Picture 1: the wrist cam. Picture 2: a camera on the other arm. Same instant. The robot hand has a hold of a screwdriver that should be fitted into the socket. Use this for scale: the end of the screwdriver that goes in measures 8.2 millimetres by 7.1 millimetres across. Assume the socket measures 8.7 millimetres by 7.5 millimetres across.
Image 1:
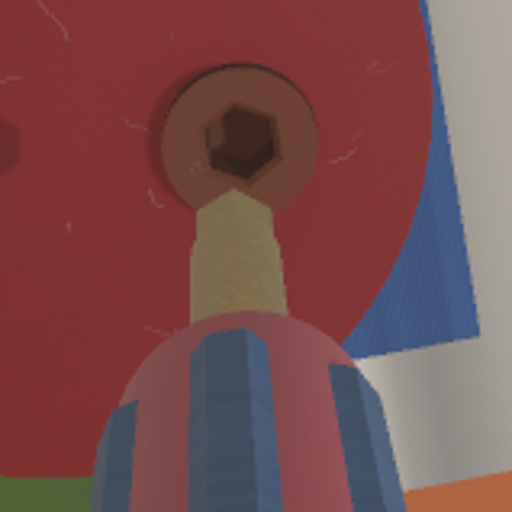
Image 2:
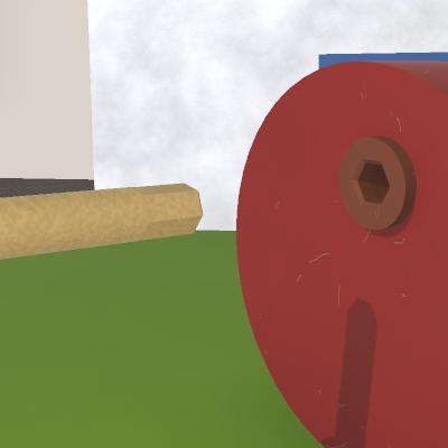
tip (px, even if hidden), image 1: (233,229)
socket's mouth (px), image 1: (240,144)
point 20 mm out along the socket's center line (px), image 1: (239,191)
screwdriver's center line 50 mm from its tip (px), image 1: (244,414)
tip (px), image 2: (191,207)
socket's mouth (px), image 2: (370,183)
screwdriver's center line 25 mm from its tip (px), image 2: (35,224)
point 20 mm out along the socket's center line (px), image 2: (287,195)
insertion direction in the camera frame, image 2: [0.80, -0.09, 0.59]
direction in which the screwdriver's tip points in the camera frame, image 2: [0.80, -0.07, 0.60]
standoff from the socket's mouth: 38.5 mm
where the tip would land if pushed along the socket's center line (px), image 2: (365,184)
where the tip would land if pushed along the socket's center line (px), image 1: (236,134)
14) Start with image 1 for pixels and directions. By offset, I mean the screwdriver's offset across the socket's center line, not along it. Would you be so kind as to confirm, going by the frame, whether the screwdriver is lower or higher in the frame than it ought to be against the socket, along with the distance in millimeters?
Higher, 1.2 mm
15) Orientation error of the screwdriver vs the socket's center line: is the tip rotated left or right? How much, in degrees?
left, 1°
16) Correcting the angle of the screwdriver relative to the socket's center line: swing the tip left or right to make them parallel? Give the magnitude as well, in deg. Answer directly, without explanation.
right, 1°
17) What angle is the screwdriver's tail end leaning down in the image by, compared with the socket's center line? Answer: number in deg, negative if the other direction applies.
0
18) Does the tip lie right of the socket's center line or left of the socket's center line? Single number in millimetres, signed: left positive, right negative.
0.4
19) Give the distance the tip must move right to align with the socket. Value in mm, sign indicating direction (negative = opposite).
0.4
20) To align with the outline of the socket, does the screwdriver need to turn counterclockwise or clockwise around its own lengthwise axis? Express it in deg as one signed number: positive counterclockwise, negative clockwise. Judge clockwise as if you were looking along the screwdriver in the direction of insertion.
8
